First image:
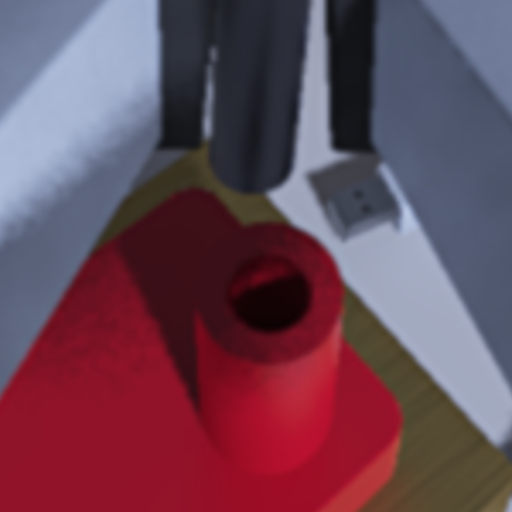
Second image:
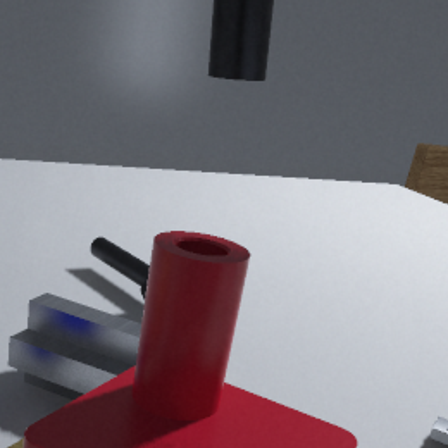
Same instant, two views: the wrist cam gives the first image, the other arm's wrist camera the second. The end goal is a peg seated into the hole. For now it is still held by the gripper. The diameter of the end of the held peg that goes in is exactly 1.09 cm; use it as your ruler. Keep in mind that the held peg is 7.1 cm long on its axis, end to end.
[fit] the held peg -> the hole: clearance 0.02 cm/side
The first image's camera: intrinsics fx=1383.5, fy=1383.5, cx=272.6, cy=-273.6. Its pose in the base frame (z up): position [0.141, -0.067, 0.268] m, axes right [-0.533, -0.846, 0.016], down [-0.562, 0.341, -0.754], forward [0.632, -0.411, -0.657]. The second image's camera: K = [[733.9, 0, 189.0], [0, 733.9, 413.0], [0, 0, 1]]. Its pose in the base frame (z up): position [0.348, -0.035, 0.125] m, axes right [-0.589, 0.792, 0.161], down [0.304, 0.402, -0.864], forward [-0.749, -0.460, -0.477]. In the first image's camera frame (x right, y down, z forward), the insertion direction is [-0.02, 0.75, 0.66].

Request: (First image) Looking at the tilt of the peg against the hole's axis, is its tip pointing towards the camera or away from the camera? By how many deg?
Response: 5° towards

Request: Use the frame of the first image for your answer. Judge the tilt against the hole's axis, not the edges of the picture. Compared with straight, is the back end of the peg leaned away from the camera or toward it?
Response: Away from the camera

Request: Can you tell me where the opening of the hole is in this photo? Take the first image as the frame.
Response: (269, 290)

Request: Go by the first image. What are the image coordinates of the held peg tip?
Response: (252, 157)

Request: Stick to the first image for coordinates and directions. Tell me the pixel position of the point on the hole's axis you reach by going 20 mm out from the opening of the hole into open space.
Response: (271, 215)

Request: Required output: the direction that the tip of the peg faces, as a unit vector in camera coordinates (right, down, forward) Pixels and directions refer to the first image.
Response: [-0.05, 0.81, 0.59]

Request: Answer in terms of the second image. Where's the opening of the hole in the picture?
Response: (202, 246)

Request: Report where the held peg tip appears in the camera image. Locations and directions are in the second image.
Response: (236, 77)

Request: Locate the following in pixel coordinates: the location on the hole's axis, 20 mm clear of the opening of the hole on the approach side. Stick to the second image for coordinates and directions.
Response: (219, 148)

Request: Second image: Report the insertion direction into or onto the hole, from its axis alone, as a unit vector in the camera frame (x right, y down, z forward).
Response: [-0.16, 0.86, 0.48]

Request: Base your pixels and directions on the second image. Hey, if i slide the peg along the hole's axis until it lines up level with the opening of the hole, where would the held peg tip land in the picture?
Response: (206, 250)

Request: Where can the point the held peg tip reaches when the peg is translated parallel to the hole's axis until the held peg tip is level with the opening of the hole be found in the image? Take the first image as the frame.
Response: (250, 288)
